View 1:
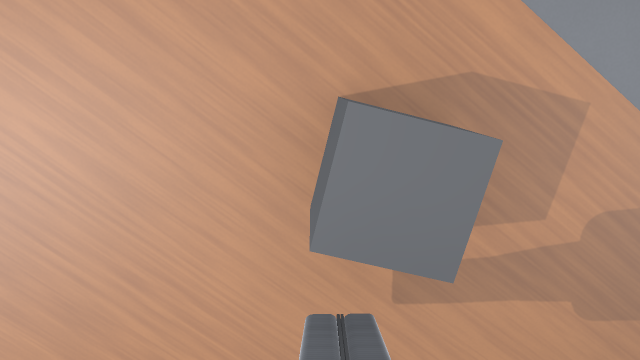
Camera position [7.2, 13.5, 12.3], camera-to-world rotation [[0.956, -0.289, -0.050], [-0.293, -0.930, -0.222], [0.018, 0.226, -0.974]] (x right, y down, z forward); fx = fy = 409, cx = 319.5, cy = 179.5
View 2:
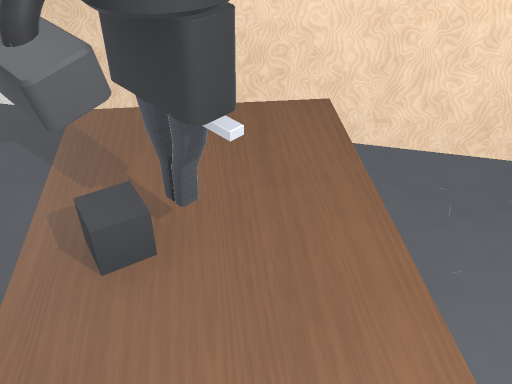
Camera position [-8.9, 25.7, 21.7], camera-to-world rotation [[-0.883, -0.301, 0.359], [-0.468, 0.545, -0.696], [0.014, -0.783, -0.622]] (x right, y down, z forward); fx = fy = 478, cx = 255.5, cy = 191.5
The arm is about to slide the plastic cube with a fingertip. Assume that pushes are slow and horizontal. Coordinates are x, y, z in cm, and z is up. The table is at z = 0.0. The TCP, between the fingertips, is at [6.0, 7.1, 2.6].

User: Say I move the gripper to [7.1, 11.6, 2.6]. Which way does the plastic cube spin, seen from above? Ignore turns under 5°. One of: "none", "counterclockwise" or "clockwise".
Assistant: clockwise
